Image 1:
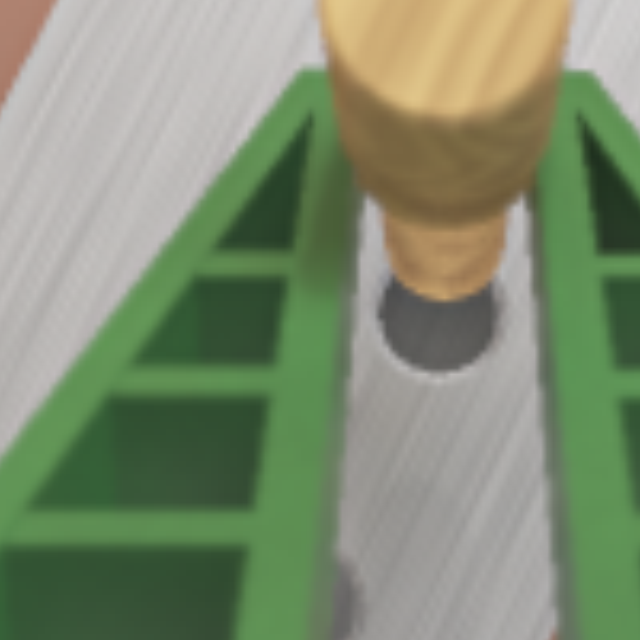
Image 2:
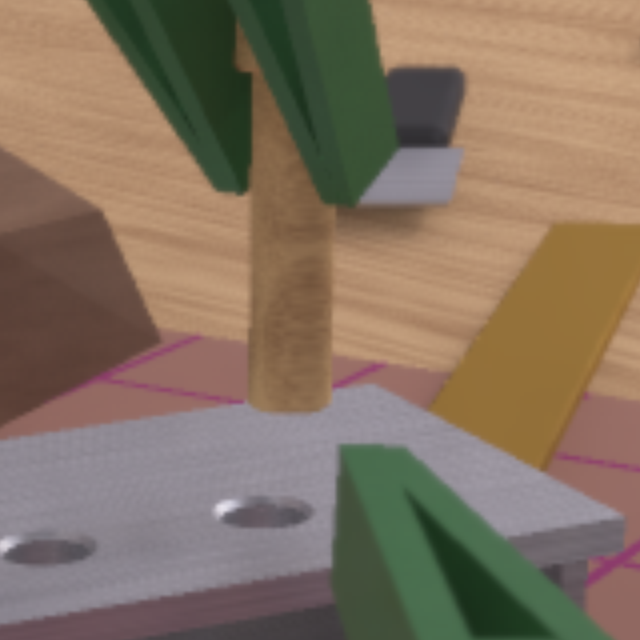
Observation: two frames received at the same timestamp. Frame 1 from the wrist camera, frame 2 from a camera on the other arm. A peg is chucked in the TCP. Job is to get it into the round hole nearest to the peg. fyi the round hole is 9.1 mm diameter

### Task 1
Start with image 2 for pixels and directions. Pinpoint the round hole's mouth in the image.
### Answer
[263, 511]
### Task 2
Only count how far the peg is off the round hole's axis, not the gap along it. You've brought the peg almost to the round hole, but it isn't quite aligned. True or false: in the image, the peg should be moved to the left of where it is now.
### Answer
True
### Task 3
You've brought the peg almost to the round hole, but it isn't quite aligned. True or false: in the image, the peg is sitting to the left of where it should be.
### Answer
False
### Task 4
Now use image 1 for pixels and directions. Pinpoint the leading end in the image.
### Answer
[444, 241]
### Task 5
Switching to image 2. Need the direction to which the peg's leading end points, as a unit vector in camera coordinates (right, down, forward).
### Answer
[0.03, 0.96, 0.29]
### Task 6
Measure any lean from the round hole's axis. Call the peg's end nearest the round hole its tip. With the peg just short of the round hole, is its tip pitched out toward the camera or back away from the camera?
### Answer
Out toward the camera
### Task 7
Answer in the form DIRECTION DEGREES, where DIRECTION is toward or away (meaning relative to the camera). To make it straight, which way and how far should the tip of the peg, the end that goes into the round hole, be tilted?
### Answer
away 4
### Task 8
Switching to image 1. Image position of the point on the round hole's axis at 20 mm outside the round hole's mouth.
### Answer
[446, 285]
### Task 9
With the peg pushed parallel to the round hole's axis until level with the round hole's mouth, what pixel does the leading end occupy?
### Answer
[440, 258]
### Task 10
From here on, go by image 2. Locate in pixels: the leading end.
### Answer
[289, 406]
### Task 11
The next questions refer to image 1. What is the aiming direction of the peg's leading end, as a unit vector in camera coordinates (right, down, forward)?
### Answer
[0.02, 0.20, 0.98]
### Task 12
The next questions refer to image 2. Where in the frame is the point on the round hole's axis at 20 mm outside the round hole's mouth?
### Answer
[262, 326]
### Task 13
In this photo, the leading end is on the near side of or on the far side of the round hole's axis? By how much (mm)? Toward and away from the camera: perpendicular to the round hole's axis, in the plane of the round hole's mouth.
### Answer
3.1 mm to the far side
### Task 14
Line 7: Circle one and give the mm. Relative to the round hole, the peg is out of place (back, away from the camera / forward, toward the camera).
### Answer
Back, away from the camera, 3.1 mm
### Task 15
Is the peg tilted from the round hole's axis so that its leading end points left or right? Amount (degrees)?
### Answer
1° left
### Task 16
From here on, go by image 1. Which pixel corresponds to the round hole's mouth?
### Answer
[438, 312]
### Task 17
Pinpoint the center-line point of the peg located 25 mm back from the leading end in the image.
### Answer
[444, 165]
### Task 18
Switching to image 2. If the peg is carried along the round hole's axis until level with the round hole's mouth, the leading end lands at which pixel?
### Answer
[289, 501]
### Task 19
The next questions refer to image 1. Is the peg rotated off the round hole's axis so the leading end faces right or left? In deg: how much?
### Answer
2° right
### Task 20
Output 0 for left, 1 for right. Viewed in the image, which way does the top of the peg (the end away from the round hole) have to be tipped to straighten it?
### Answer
1
